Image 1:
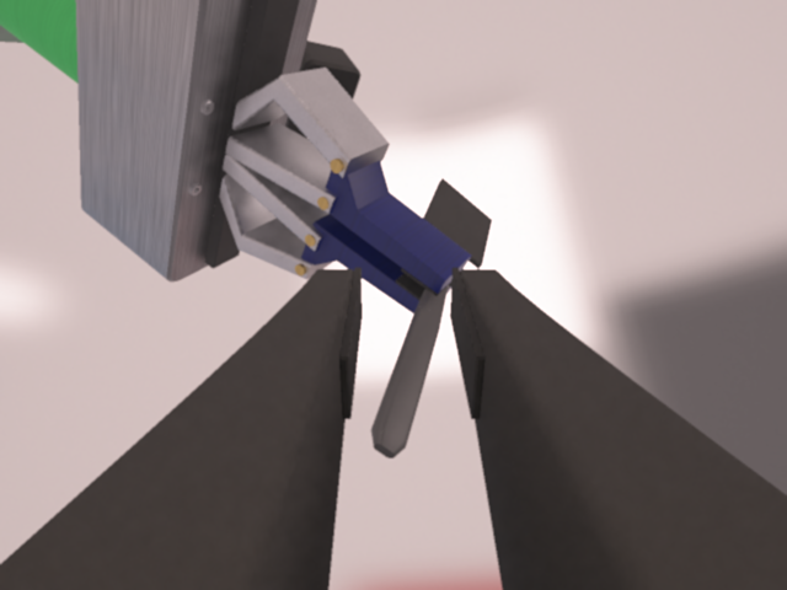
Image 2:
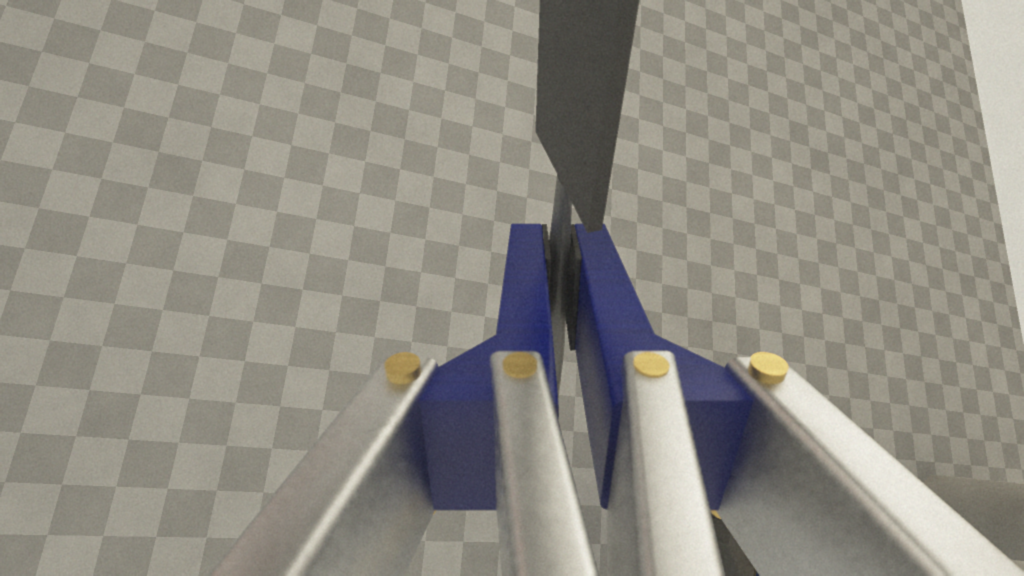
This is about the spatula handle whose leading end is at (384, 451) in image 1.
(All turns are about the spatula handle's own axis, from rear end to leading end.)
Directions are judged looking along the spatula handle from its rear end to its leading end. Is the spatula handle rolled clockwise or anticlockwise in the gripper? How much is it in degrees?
15° anticlockwise
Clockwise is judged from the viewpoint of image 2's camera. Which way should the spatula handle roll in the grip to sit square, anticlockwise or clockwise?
clockwise
